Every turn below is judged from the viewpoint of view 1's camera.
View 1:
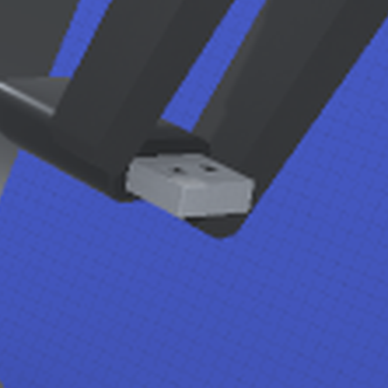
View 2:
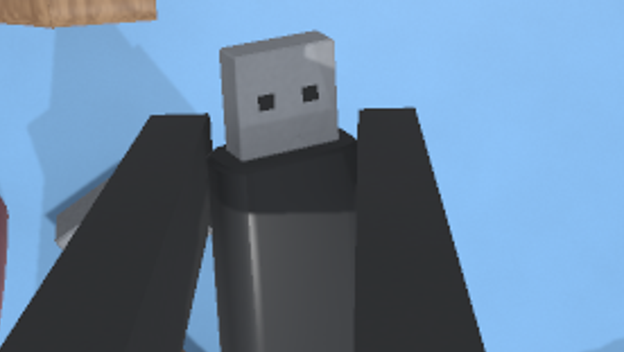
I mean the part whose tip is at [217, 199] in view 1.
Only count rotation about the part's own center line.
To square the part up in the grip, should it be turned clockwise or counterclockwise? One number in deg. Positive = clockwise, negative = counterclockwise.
+28
